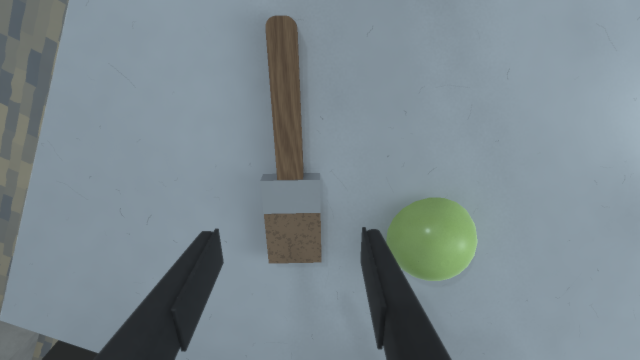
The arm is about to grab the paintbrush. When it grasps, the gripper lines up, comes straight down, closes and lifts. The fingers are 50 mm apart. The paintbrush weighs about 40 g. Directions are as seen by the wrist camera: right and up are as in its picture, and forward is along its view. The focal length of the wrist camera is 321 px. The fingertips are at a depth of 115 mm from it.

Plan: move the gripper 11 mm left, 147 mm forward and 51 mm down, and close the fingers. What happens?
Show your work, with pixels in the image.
Open fingertips: (263, 271) and (324, 270)
Their height above the table: 6 mm
Way in: clear.
Between the pads: nothing. They close 5 mm to the side of it.
Answer: The fingers miss it, and close on air.
